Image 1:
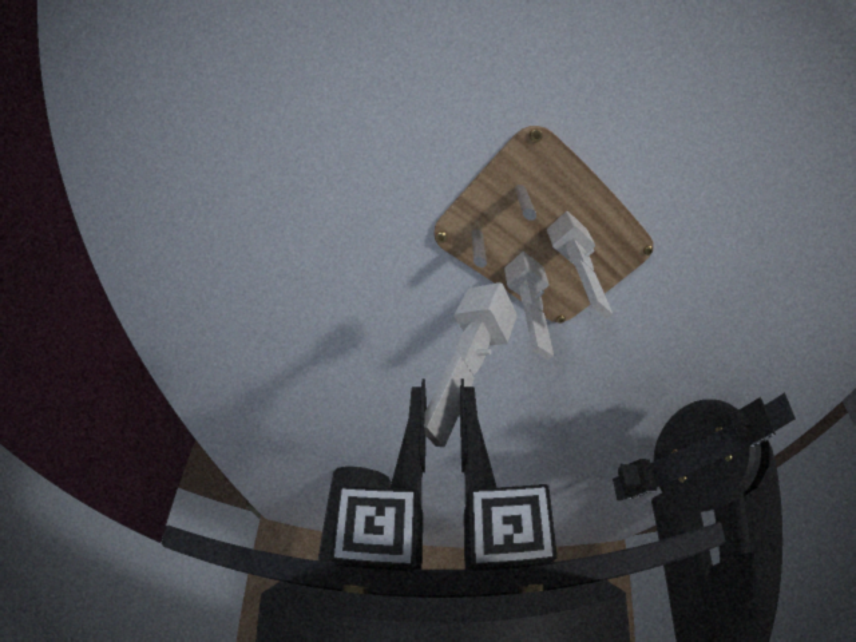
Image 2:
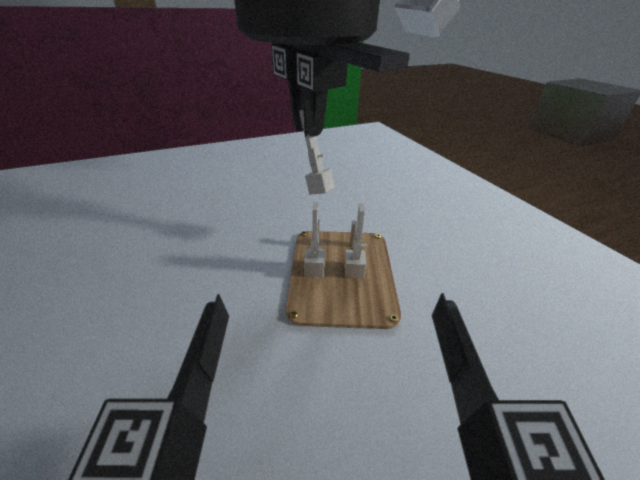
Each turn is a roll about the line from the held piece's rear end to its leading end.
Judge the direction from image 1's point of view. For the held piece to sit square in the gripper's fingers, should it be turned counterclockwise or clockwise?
clockwise
